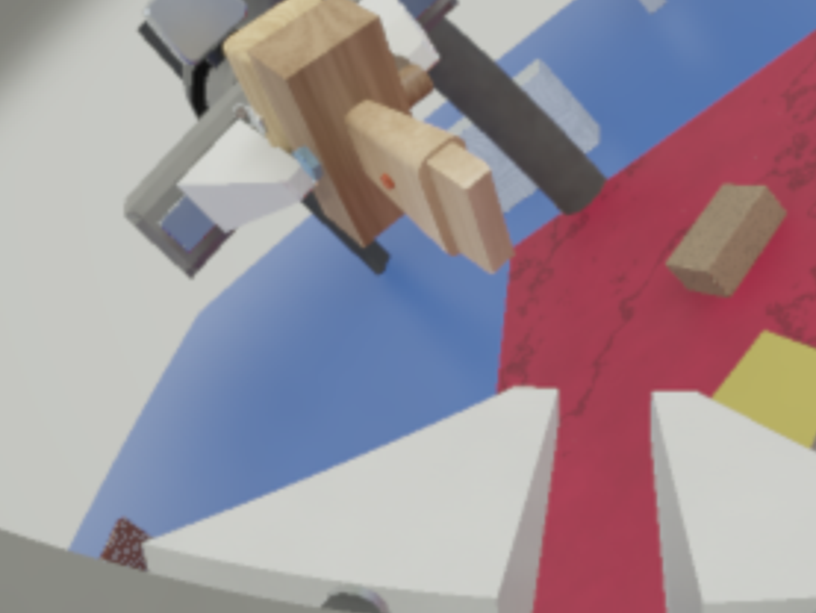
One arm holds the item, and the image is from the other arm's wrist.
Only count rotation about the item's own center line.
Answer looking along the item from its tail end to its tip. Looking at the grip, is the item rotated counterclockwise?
Yes

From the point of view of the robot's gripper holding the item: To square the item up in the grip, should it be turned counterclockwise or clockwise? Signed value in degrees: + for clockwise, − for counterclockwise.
12

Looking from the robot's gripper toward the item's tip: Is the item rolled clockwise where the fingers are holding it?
No

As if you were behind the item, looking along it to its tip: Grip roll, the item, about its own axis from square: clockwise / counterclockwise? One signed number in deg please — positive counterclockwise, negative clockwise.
12
